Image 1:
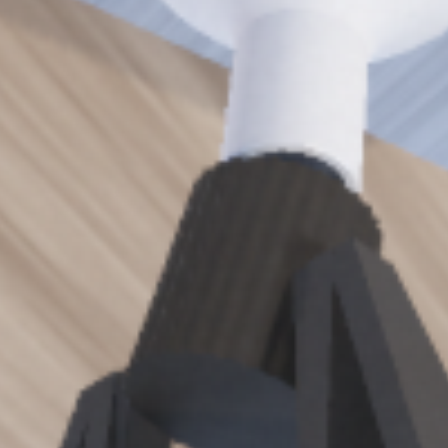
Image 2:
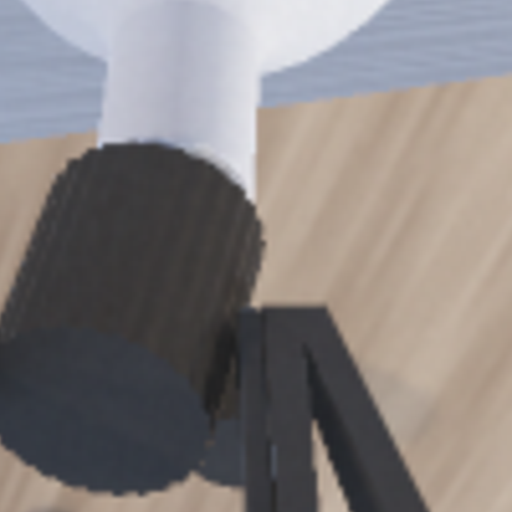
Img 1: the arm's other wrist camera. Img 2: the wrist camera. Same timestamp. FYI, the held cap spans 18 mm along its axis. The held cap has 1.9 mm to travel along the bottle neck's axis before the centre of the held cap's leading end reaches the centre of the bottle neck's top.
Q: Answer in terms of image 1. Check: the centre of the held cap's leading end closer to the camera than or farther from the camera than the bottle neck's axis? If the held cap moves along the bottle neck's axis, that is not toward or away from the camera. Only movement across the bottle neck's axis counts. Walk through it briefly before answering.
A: Image 1: leading end at [286, 218], bottle neck at [288, 187]
Image 2: leading end at [155, 226], bottle neck at [172, 196]
Let g be the gap along the axis, d the offset away from image 1's camera, and s the offset to the right in image 1
s ≈ 0.1 mm
In image 1 it looks 2.4 mm out along the axis: 0.79 g + 0.61 d = 2.4
In image 2 it looks -1.0 mm across the axis (right is positive): -0.69 d + 0.73 s = -1.0
Solving: g = 1.8 mm, d = 1.6 mm
Answer: Farther
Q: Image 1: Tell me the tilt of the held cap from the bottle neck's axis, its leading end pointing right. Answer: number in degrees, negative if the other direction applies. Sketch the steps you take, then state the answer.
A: Leading end at [286, 218]
10 mm back along its center line: [252, 325]
If it were straight, that would be at [275, 326]
The difference has a component of 23.9 px left
At about 13.43 px/mm, that's 23.9 / 13.43 = 1.8 mm
Its back end leans asin(1.8 / 10) = 10° that way, so its leading end points right
Answer: +10
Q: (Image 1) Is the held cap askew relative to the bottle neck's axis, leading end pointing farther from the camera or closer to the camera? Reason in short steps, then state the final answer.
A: Leading end at [286, 218]
10 mm back along its center line: [252, 325]
If it were straight, that would be at [275, 326]
The difference has a component of 3.7 px farther from the camera
At about 7.54 px/mm, that's 3.7 / 7.54 = 0.5 mm
Its back end leans asin(0.5 / 10) = 3° that way, so its leading end points closer to the camera
Answer: Closer
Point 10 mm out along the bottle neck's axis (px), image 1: [278, 293]
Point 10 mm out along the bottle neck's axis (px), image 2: [162, 309]
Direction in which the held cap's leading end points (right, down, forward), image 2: [0.25, -0.60, 0.76]
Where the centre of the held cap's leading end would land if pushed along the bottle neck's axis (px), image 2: [157, 205]
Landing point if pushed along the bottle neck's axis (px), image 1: [288, 199]
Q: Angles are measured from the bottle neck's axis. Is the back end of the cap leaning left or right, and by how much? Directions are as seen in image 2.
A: Left, 9°
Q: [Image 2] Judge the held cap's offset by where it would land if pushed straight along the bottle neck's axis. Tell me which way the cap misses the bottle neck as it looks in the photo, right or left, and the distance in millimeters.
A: Left, 1.0 millimeters
